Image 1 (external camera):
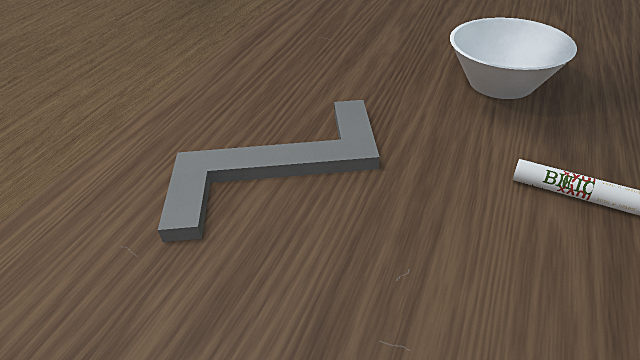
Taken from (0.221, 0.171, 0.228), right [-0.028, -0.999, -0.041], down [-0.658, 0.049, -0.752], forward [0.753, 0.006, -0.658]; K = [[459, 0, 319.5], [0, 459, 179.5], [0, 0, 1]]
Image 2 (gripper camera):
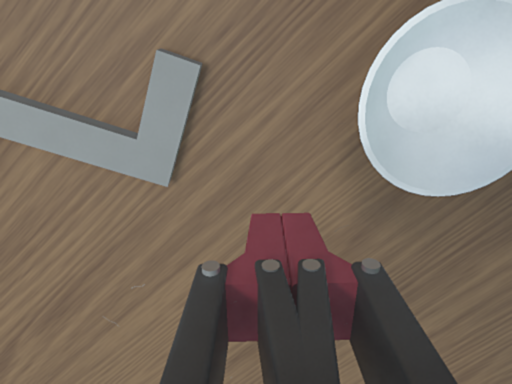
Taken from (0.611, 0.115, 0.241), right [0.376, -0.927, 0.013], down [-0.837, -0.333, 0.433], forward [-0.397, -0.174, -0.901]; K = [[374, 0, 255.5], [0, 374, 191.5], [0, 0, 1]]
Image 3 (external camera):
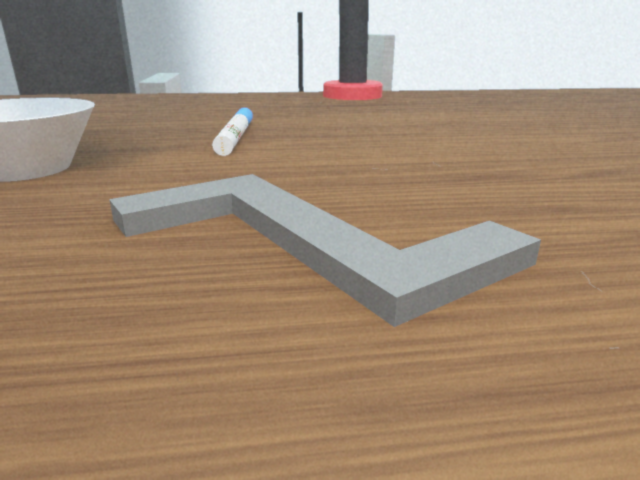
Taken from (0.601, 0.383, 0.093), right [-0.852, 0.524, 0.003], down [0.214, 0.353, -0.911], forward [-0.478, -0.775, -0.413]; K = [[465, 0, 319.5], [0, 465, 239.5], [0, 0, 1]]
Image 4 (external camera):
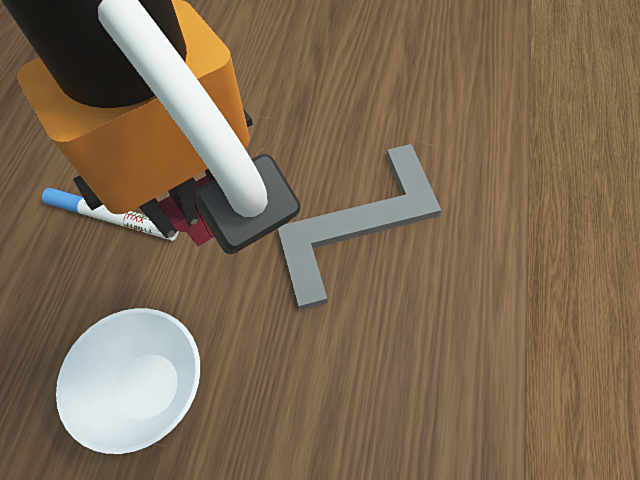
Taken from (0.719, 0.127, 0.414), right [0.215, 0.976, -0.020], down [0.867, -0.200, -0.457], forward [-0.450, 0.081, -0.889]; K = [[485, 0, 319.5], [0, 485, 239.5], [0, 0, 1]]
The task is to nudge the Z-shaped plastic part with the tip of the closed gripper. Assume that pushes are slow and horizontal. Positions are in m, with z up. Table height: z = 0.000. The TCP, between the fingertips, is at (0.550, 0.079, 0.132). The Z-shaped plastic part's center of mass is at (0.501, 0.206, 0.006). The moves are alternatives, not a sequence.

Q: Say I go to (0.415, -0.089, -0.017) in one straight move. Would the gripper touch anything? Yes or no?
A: Yes

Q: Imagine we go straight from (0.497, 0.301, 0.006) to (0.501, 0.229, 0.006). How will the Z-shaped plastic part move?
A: It slides along with almost no turn.

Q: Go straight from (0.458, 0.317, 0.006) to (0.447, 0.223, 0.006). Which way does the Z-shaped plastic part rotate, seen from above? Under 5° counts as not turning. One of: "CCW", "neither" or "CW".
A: CCW

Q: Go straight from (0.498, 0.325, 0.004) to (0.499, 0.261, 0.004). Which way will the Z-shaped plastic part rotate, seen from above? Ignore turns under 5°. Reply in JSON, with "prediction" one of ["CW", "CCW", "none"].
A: {"prediction": "none"}

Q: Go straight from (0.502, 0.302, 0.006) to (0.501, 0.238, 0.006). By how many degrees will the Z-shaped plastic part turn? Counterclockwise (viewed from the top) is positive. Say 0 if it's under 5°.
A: 0

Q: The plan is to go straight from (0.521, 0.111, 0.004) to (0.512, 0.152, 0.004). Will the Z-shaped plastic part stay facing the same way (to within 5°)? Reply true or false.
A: true

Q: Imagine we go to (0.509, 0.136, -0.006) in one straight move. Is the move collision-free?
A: No.

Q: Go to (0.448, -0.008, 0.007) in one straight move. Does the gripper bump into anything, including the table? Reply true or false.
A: true

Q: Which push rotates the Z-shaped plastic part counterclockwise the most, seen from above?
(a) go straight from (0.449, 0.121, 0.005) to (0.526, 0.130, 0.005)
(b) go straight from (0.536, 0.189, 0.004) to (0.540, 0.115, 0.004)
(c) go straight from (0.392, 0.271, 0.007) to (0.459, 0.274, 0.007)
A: (a)

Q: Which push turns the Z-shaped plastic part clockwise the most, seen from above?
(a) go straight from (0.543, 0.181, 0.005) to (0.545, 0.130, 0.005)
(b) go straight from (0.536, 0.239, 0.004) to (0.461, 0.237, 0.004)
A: (a)
